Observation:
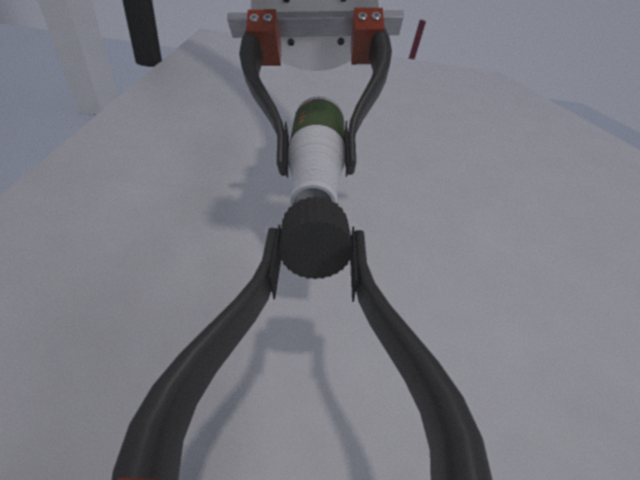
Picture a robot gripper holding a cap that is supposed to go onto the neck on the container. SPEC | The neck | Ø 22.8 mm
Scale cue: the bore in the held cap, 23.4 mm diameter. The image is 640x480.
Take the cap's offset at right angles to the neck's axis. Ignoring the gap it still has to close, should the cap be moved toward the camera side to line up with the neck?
No
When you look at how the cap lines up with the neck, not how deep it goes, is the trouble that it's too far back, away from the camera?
No
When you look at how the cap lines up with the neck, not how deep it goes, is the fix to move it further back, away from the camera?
Yes
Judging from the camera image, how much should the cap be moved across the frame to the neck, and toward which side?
1.5 mm toward the left
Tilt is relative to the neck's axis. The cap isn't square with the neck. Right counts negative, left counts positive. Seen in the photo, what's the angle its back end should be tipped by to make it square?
3°
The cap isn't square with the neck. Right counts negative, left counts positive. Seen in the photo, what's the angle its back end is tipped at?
-3°
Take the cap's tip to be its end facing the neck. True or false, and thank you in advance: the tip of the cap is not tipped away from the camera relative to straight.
False
